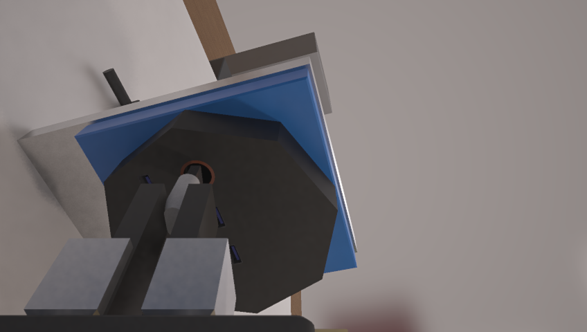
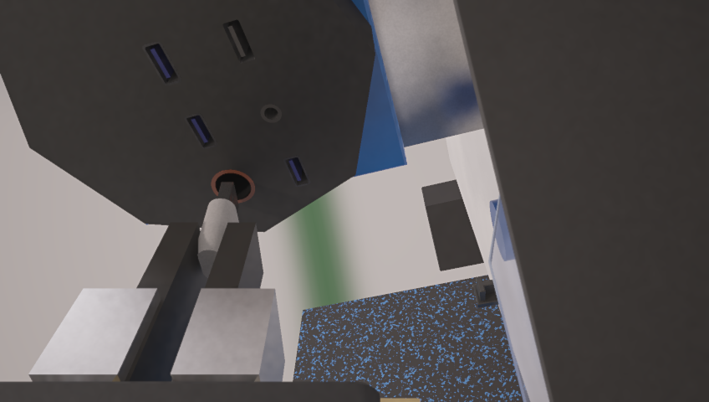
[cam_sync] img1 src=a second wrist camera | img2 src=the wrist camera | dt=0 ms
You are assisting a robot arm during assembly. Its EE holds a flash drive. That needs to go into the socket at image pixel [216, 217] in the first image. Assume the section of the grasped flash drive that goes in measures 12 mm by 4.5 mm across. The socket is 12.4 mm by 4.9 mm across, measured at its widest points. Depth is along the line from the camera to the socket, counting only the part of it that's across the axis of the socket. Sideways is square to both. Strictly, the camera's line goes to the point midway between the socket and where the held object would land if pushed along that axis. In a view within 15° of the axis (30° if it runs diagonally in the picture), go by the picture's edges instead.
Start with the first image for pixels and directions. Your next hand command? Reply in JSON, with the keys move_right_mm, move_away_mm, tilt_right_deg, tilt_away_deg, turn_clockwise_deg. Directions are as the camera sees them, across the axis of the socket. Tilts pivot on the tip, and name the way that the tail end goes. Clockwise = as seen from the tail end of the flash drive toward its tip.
{"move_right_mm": 15.5, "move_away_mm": 21.1, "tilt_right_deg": 0, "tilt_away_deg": 0, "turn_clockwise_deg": -15}
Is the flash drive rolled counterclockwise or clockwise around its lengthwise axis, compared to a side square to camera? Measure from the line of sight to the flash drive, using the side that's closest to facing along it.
counterclockwise
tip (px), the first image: [197, 176]
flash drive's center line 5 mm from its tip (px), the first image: [194, 182]
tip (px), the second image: [230, 194]
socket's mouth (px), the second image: [201, 131]
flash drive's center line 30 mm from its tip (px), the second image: [215, 254]
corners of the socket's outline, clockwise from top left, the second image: [185, 118], [199, 114], [216, 144], [203, 147]
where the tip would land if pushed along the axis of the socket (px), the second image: [231, 189]
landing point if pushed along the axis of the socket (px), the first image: [198, 173]
